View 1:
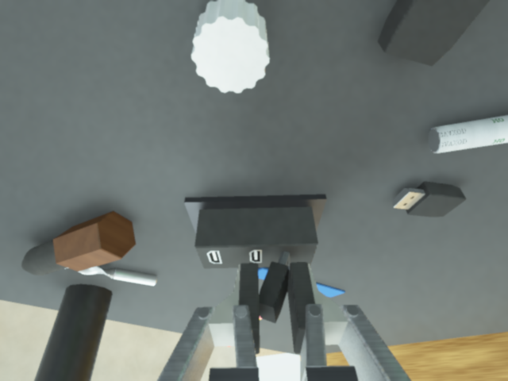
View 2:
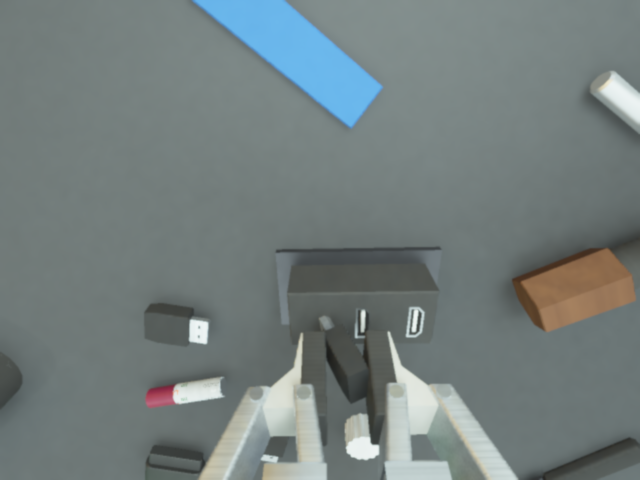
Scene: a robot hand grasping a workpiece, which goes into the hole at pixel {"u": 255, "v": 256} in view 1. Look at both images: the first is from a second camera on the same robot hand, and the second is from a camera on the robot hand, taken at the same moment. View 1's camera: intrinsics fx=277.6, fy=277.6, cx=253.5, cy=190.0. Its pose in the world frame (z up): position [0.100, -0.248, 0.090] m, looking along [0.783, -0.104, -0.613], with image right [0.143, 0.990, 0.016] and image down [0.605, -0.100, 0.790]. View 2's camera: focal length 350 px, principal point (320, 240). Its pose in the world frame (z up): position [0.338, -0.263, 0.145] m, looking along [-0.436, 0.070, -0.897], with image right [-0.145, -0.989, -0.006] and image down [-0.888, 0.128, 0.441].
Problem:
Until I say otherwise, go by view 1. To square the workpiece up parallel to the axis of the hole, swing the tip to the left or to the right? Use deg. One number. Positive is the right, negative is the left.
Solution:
-22.0
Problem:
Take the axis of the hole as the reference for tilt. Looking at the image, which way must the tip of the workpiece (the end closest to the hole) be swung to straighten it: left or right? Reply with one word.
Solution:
left
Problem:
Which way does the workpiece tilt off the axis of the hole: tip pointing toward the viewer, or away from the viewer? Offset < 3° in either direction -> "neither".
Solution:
Away
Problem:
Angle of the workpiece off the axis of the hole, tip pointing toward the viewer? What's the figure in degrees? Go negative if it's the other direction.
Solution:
-8.4
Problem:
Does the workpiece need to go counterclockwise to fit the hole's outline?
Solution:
No
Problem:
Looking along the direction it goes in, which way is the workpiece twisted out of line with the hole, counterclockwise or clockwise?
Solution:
It's twisted 6.8° counterclockwise out of line.
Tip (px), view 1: (286, 258)
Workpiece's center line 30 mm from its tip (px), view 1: (266, 312)
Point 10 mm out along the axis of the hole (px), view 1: (256, 274)
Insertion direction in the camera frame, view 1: [-0.02, -0.79, 0.61]
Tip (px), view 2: (325, 326)
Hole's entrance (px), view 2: (363, 323)
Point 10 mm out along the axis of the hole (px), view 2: (365, 339)
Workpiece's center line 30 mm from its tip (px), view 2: (358, 385)
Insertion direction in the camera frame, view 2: [0.01, -0.44, 0.90]
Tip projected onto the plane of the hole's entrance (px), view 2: (325, 324)
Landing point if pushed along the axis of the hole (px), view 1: (285, 255)
